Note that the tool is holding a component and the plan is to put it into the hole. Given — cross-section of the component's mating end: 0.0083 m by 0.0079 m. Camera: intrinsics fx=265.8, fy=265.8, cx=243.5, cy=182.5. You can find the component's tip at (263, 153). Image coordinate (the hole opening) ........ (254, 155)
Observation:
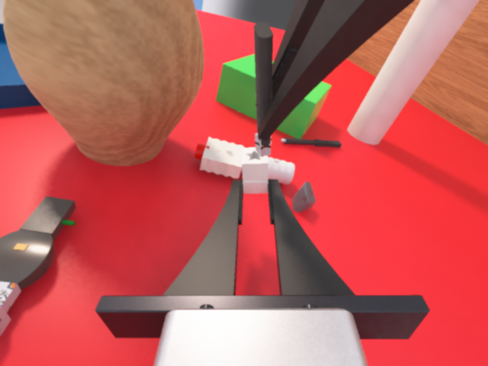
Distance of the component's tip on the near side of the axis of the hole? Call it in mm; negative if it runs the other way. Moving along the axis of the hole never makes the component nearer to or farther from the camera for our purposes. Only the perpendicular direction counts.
5

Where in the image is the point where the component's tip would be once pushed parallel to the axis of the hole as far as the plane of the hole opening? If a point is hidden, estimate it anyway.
(263, 160)

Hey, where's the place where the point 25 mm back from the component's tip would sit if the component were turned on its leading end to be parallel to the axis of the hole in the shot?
(264, 110)

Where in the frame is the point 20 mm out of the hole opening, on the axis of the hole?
(254, 123)

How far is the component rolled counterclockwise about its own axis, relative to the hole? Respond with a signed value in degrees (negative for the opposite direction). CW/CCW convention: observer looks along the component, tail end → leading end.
13

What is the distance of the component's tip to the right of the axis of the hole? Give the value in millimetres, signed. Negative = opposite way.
5

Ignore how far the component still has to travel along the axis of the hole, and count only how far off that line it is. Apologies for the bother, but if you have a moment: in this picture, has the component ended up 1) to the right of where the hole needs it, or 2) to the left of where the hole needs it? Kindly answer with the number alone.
1

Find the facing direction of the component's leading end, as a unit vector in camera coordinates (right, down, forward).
[0.07, 0.56, 0.83]

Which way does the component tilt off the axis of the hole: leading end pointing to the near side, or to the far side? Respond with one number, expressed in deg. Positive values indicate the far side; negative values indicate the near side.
14

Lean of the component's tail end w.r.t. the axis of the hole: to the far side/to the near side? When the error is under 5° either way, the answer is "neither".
Near side

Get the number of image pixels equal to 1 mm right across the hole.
1.8
